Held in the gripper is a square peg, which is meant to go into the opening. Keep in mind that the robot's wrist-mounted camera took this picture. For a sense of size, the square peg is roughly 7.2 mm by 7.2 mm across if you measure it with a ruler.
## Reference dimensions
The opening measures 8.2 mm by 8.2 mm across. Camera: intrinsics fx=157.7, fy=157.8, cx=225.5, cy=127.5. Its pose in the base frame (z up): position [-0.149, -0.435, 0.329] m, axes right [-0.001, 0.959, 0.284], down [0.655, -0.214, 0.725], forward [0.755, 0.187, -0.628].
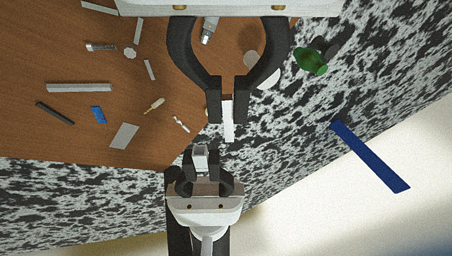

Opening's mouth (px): (199, 150)
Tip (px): (229, 138)
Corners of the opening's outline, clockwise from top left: (194, 146), (204, 146), (204, 154), (193, 154)
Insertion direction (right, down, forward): [0.03, 0.72, 0.69]
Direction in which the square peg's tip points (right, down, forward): [0.05, 0.68, 0.73]
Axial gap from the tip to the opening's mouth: 0.21 cm
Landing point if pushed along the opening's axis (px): (229, 140)
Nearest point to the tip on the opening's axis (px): (199, 148)

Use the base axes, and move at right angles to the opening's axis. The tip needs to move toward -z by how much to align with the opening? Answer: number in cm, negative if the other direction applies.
-0.28

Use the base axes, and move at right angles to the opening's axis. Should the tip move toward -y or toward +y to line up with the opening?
-y

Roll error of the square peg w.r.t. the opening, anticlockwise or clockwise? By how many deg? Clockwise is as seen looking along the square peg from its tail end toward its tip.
Can't tell exactly from this view: somewhere between 24 deg clockwise and 9 deg anticlockwise. A closer look or another angle would help.

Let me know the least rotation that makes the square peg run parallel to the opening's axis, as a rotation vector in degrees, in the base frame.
[0, -2, -2]

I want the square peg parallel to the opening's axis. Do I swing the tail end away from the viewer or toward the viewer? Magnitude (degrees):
Away, 3 deg

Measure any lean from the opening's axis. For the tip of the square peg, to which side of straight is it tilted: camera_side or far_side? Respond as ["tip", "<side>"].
["tip", "far_side"]

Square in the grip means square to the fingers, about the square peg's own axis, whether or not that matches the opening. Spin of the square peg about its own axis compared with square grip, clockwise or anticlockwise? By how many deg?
Hard to tell from this view: somewhere between 8 deg clockwise and 26 deg anticlockwise. I'd look again from closer, or from another side.

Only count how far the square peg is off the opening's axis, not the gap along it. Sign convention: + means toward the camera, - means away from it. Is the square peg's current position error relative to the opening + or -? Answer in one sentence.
The error is -.

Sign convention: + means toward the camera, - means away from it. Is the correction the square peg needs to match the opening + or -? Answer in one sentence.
The correction is +.

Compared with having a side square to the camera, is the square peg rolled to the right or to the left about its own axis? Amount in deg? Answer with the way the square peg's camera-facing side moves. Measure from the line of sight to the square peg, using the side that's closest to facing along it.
Can't tell exactly from this view: somewhere between 20 deg left and 14 deg right. I'd look again from closer, or from another side.

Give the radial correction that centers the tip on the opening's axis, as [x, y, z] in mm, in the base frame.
[-0.3, -26.5, 2.8]

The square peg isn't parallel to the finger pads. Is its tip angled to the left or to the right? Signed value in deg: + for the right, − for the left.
3
